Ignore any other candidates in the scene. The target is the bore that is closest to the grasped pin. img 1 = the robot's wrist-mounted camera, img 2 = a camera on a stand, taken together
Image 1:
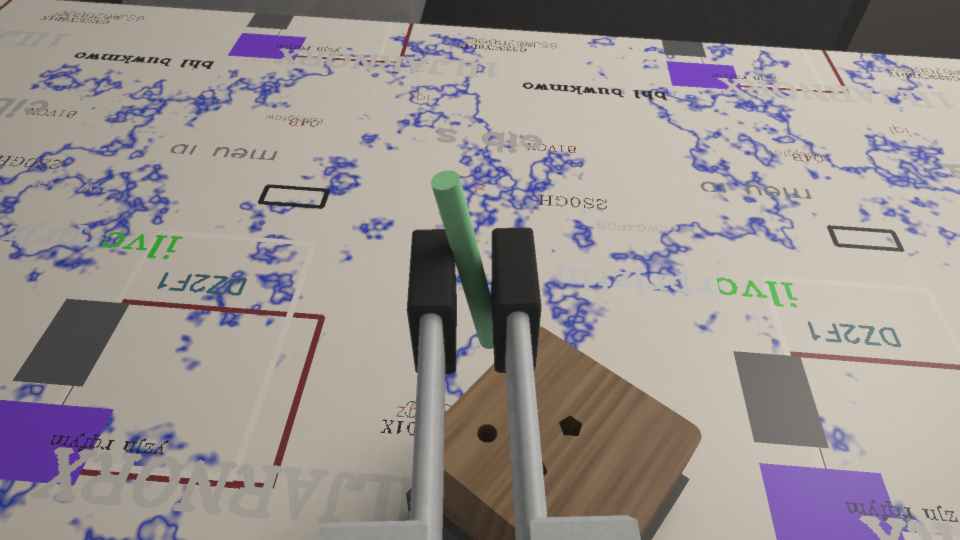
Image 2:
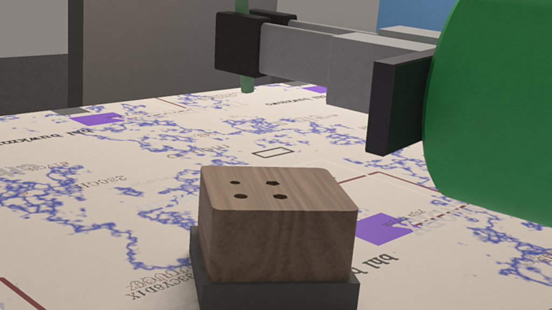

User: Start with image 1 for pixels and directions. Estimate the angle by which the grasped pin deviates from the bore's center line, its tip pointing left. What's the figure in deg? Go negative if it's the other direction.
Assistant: -12
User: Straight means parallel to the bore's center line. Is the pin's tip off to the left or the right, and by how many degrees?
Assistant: The right, 12°
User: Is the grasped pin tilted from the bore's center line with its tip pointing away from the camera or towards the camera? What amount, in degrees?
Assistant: 1° away
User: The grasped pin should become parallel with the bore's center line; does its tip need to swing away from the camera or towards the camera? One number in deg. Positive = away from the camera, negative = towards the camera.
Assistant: -1
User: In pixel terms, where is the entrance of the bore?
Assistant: (486,433)
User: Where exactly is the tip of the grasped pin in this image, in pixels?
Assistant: (490,339)
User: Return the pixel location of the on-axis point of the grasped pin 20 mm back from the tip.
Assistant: (473,278)
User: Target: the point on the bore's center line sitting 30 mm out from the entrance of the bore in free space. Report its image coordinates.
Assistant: (492,368)
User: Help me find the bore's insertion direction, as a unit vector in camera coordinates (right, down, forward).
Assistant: [-0.03, 0.67, 0.74]
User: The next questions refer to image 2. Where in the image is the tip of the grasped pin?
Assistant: (247,91)
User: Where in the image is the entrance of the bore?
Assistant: (240,196)
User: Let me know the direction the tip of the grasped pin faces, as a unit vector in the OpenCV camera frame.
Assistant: [0.05, 0.90, 0.44]
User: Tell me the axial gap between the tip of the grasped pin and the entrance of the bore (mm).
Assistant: 41.4
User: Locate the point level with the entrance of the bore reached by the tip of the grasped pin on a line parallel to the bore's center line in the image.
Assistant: (240,196)
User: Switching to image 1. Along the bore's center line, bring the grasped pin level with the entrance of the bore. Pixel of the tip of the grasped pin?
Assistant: (483,434)
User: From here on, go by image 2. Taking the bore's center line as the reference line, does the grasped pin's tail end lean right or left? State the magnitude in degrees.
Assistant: 8° left
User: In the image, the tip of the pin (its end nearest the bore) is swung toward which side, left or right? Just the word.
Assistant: right
